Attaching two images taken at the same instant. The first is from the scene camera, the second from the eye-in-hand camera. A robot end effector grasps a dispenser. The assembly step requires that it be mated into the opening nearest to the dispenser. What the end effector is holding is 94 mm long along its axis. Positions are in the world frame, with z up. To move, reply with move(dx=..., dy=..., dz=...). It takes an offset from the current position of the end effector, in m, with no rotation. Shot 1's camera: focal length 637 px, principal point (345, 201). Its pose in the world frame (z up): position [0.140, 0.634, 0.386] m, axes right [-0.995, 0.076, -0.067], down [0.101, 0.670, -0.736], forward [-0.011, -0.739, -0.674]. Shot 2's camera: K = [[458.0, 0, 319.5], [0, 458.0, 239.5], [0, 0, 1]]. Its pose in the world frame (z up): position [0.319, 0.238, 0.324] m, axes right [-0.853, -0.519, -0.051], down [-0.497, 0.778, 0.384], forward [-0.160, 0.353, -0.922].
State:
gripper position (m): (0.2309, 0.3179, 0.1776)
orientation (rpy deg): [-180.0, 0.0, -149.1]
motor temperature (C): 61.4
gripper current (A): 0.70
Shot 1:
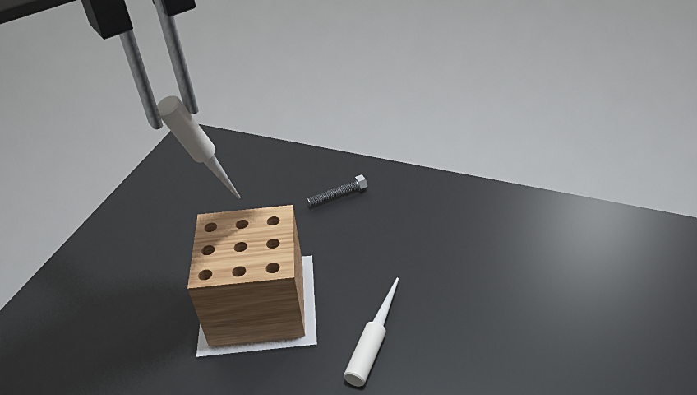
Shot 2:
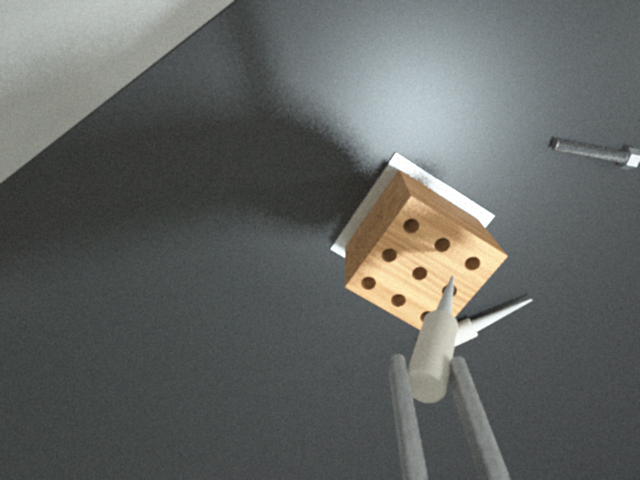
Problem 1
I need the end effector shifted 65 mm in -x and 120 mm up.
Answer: move(dx=-0.0650, dy=0.0000, dz=0.1200)
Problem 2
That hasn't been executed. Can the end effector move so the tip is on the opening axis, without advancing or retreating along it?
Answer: move(dx=0.0036, dy=-0.0052, dz=0.0000)
